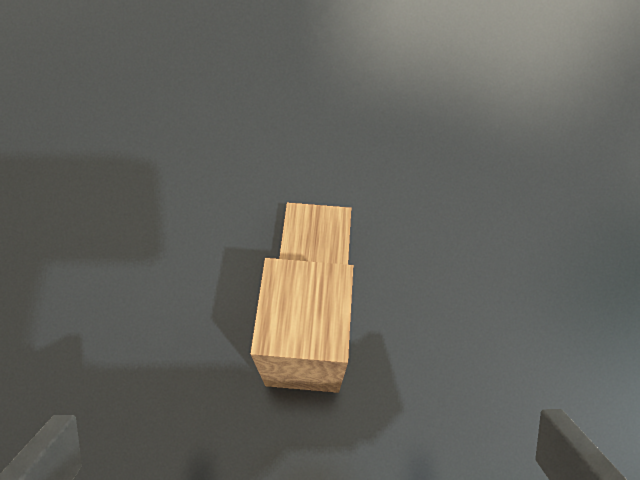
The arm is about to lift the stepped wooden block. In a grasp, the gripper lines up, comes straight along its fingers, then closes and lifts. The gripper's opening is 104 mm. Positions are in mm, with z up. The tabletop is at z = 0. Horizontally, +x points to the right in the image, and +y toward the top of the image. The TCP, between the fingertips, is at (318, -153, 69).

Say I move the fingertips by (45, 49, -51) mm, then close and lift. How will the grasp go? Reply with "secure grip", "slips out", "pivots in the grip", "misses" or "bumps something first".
bumps something first

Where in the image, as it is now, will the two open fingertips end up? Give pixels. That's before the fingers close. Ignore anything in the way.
(294, 309) and (571, 307)
